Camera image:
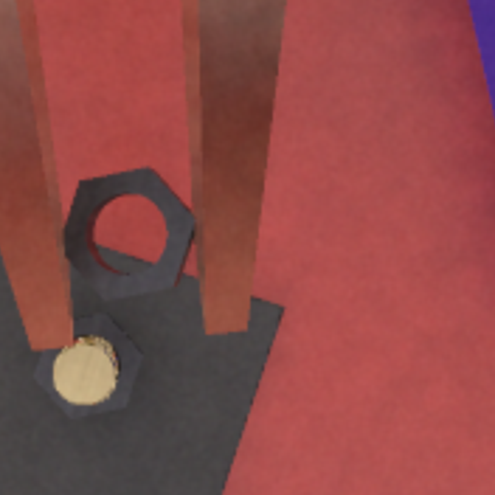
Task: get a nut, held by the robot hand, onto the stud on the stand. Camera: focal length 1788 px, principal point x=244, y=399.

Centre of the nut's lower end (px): x=133, y=234
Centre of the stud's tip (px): x=84, y=374
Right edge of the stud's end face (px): x=116, y=374
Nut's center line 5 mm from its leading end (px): x=126, y=234
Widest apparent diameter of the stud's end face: 63 px
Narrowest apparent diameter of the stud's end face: 62 px
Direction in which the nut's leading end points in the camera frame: [0.05, -0.09, 1.00]
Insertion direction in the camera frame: [-0.06, -0.08, 0.99]
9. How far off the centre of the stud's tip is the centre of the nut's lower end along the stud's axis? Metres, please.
Hard to tell when looking along the axis: probably 0.0090 to 0.0260 m. A look from the side would help.
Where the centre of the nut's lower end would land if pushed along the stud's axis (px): x=133, y=237
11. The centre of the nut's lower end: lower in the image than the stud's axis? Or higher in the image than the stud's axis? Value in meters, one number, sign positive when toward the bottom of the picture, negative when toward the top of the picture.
-0.0126
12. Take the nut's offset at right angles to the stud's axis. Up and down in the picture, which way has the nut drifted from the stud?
Up
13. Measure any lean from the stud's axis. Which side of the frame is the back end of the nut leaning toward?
Left
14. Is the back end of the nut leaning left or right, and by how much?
Left, 6°
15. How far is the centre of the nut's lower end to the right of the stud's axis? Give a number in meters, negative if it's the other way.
0.0045
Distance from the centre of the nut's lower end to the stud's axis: 0.0134 m
